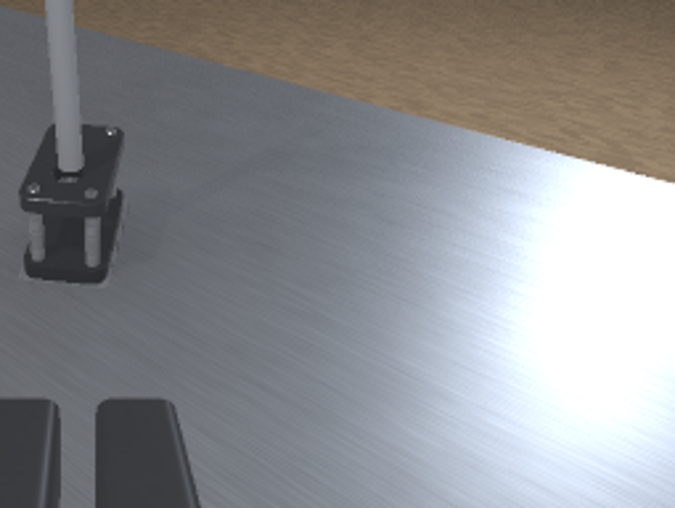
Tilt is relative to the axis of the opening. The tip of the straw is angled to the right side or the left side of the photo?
It is angled to the right side.
